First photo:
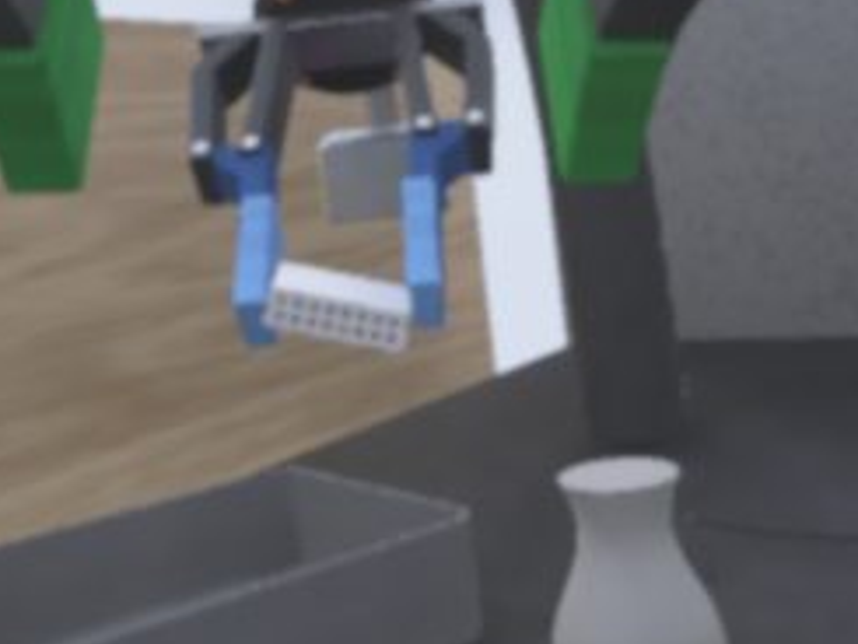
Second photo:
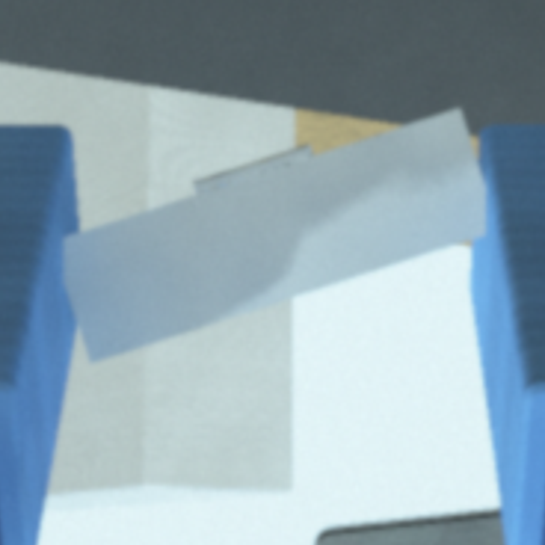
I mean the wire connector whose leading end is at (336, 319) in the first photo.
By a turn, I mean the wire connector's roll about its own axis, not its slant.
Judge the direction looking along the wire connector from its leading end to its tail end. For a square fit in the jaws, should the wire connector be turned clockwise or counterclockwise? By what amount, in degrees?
18 degrees counterclockwise
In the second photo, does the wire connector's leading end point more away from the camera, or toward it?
away
